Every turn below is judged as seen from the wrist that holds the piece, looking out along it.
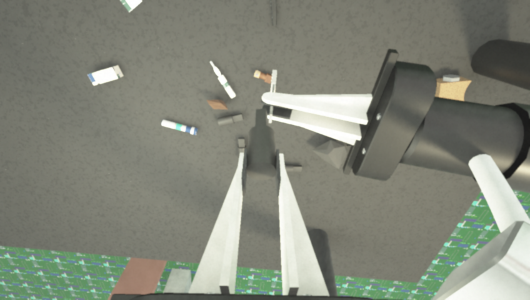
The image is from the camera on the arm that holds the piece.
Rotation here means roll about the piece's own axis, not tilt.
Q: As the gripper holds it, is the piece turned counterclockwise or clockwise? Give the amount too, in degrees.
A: 10° counterclockwise
